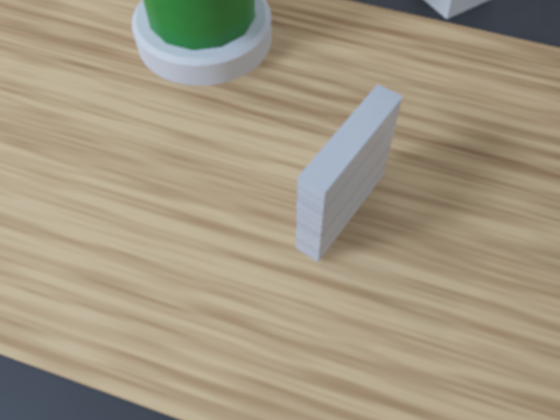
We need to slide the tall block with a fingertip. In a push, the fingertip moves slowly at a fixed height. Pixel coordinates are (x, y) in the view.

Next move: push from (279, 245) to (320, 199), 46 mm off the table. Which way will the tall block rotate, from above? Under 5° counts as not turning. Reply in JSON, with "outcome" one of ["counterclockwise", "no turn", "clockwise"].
{"outcome": "no turn"}
